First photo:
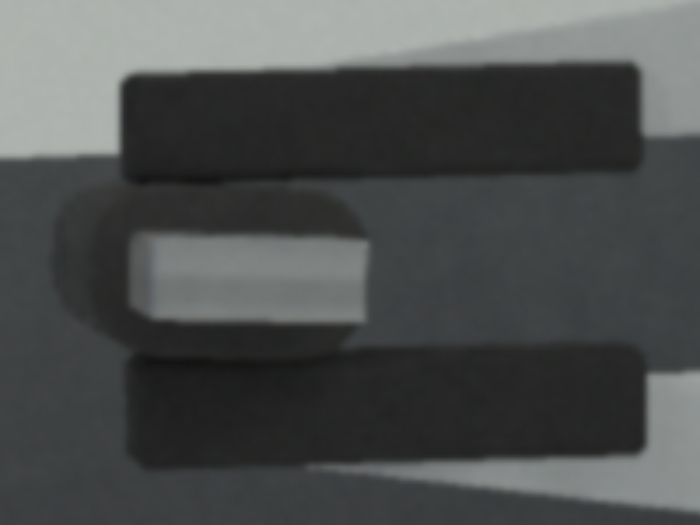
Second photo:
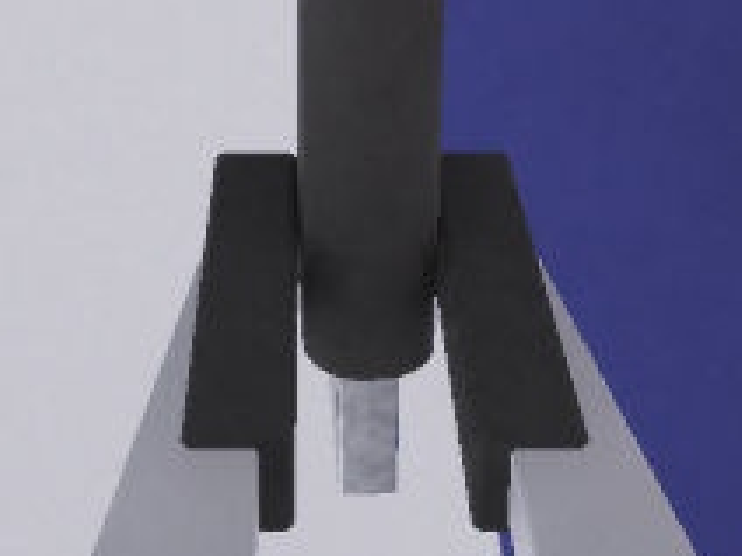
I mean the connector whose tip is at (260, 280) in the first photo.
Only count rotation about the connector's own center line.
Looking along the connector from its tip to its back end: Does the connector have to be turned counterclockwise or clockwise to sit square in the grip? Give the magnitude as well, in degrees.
Counterclockwise, 2.6°

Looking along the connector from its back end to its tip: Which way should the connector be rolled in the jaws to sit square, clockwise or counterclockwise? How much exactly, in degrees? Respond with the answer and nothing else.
Clockwise, 2.6°

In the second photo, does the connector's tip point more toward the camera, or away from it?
Away
